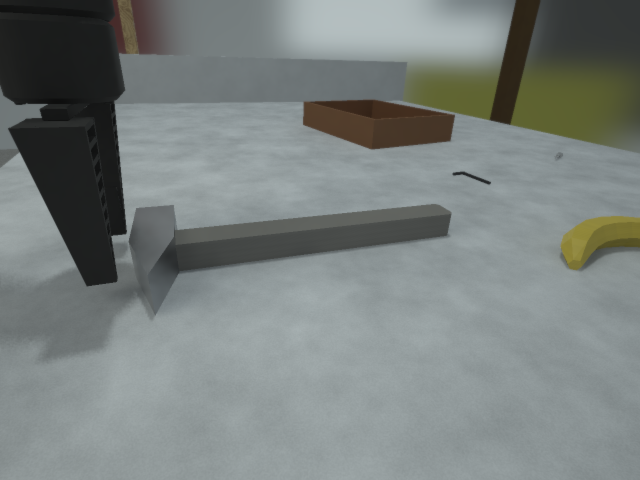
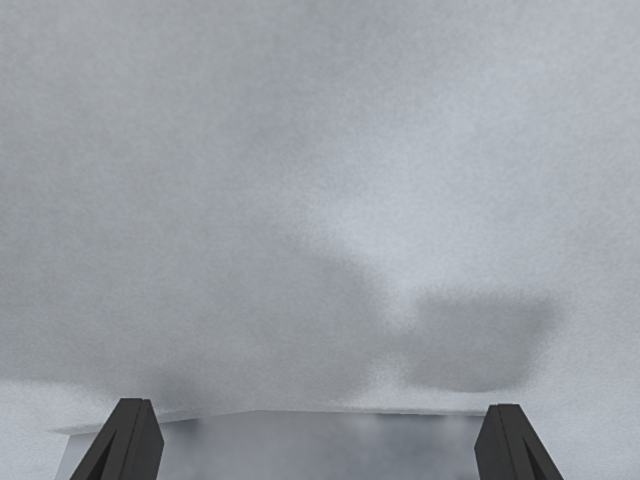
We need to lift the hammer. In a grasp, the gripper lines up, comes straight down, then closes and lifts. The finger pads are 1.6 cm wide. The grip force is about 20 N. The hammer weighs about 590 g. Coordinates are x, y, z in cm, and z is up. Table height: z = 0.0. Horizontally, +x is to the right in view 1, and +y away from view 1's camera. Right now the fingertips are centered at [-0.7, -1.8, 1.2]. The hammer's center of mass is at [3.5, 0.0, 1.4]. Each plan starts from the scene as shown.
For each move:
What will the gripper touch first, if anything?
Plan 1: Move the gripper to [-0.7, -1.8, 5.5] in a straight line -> Nothing
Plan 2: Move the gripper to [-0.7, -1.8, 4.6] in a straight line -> Nothing
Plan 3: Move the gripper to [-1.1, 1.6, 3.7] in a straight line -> Nothing
